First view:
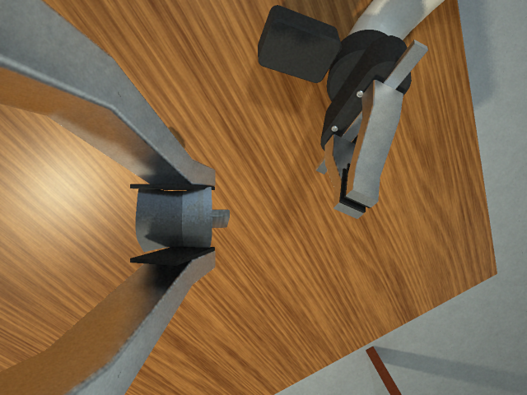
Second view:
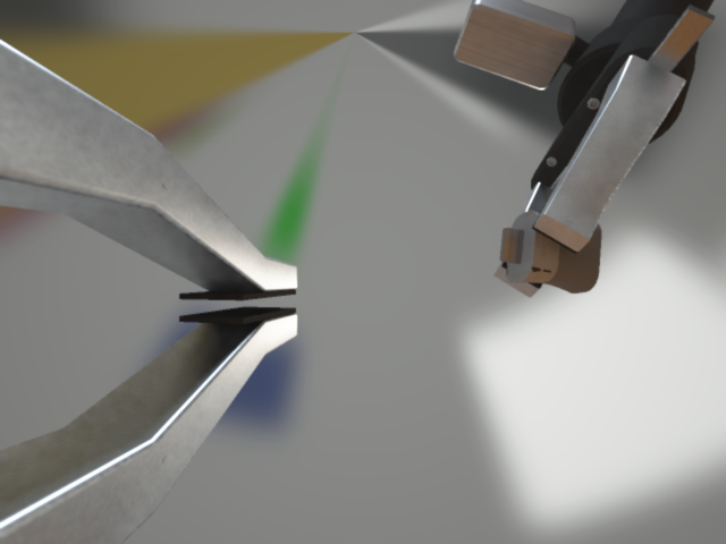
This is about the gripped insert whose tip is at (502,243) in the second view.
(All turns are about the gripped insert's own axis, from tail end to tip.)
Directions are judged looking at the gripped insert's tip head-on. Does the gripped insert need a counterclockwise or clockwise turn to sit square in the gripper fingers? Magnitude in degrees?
counterclockwise, 25°
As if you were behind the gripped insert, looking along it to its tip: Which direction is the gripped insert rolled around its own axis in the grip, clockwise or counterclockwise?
counterclockwise
